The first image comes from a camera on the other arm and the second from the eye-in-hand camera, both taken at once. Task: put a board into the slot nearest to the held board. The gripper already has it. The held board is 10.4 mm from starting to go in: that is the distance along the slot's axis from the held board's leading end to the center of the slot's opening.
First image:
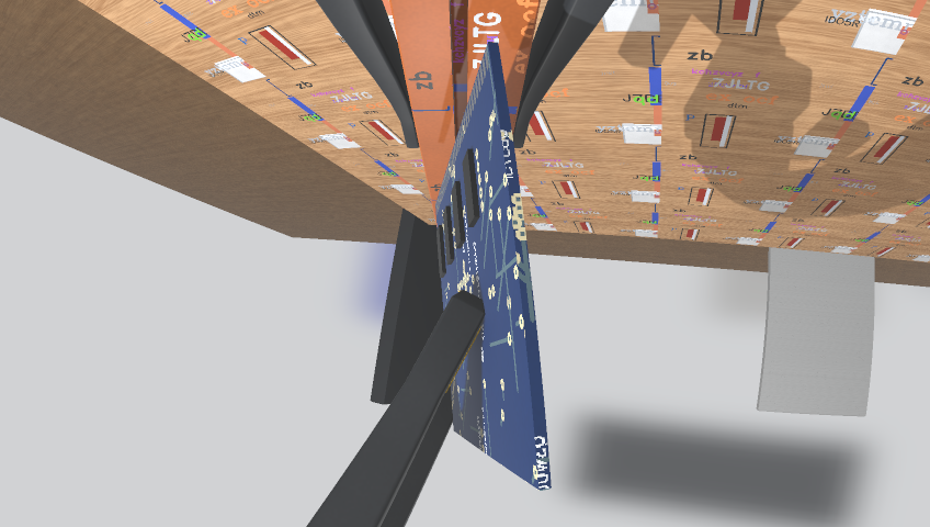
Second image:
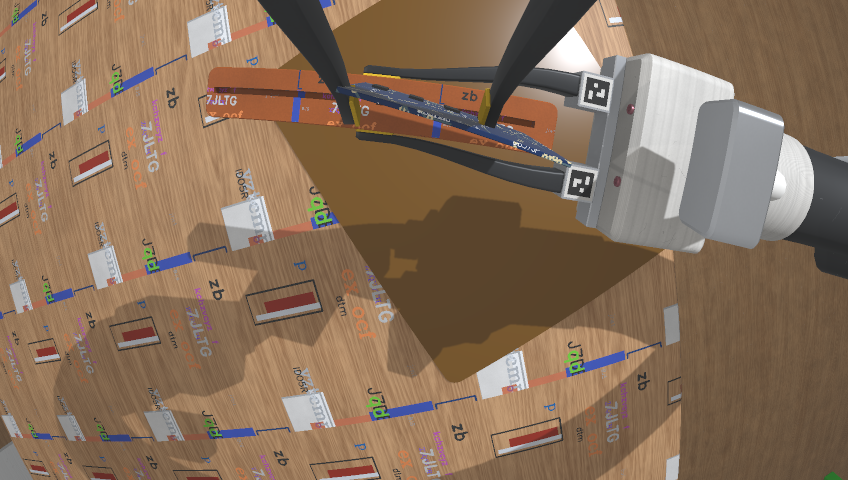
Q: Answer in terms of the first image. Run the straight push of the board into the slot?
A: Not yet. Swing the board's back end 5° left and 2° to the far side, pivoting on its leading end. Roll it 10° counterclockwise, as seen from its back end. Shift the board 0.6 mm right and 5.3 mm to the near side. Then slide it straight in.
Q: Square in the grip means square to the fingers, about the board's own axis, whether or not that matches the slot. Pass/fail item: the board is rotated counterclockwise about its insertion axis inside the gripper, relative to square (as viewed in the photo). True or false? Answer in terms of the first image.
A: False
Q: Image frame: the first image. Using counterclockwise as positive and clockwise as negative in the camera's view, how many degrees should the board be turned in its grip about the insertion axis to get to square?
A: +16°
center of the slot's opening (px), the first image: x=460, y=92
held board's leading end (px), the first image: x=457, y=145
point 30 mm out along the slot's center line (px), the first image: x=459, y=226
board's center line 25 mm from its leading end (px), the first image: x=467, y=257
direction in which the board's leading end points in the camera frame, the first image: [-0.09, -0.97, 0.23]
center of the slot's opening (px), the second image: x=456, y=111
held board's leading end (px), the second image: x=445, y=108
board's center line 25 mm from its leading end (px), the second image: x=449, y=113
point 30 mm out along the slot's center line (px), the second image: x=461, y=111
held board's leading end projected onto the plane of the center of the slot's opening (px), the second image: x=444, y=108
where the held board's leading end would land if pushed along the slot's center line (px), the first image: x=457, y=104
